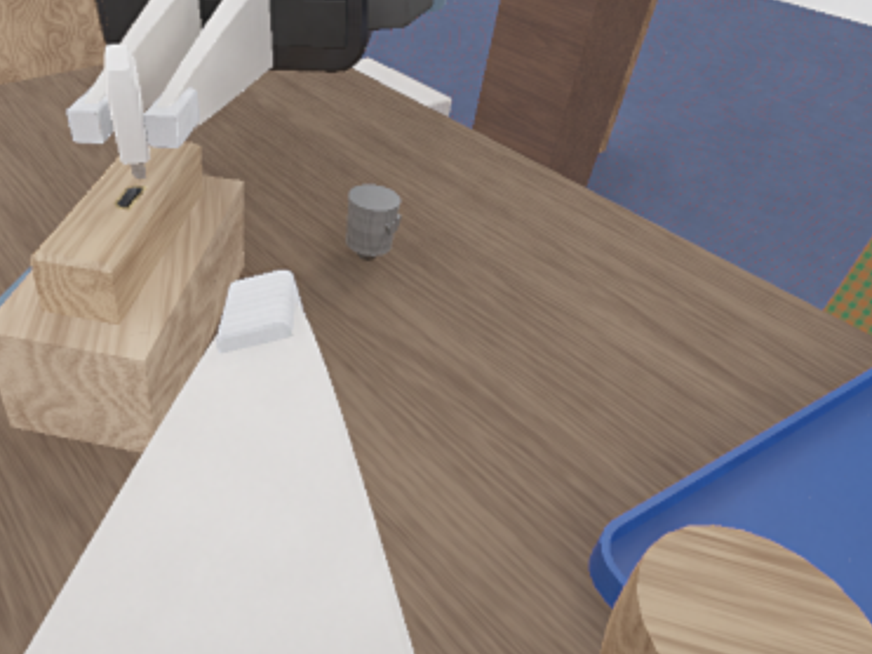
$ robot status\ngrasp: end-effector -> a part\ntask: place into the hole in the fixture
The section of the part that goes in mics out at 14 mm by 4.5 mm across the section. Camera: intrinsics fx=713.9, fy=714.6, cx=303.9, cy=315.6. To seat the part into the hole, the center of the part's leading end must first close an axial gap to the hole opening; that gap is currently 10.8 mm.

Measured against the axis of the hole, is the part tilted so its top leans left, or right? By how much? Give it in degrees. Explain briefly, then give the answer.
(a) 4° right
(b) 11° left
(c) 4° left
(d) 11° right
Tip at (138, 166)
30 mm back along its center line: (123, 89)
If it were straight, that would be at (129, 81)
The difference has a component of 6.6 px left
At about 3.27 px/mm, that's 6.6 / 3.27 = 2.0 mm
Its top leans asin(2.0 / 30) = 4° that way, so its tip points right
So: c
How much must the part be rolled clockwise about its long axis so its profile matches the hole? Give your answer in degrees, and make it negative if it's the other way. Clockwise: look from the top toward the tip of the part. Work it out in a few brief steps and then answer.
Across its tip, its midline runs from (131, 167) to (145, 165)
Matched to the hole, that would run from (132, 165) to (144, 167)
So it's rolled about 24° counterclockwise
So: 24
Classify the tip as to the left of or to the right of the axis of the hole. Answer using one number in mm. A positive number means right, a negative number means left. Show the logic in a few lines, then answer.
Tip at (138, 166), hole at (129, 196)
Gap along the axis ≈ 10.8 mm
Pushed straight in, it lands at (141, 194)
Its miss has a component of 12.3 px right
Scale that way ≈ 2.91 px/mm
Offset = 12.3 / 2.91 = 4.2 mm
So: 4.2
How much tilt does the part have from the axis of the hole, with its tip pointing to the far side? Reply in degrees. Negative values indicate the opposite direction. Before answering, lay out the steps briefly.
If it were straight, the part would be seen about 62° from end-on
It's seen about 52° from end-on
Its top leans 62 - 52 = 10° to the near side, so its tip points to the far side
So: 10
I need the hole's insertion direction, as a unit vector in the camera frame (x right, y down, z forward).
[-0.05, 0.77, 0.64]
